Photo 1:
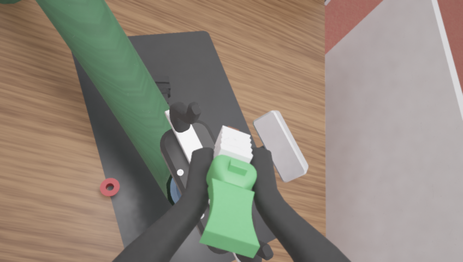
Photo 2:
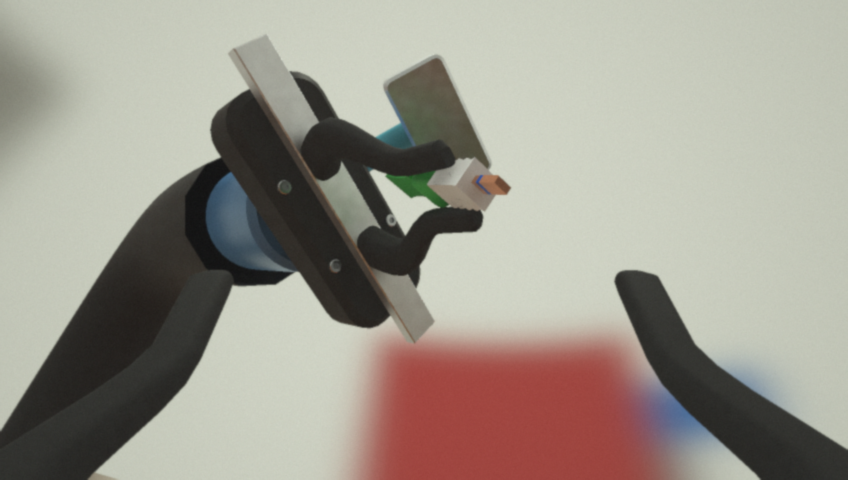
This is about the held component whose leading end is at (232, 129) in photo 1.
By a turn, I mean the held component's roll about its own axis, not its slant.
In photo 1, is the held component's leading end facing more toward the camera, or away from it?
Away

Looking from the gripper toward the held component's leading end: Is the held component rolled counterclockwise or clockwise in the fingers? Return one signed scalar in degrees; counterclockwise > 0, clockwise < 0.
-21.1

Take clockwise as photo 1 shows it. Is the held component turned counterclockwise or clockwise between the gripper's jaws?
Clockwise

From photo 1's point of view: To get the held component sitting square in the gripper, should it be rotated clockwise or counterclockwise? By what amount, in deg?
Counterclockwise, 21.1°

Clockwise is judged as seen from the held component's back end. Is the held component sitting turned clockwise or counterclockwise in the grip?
Clockwise
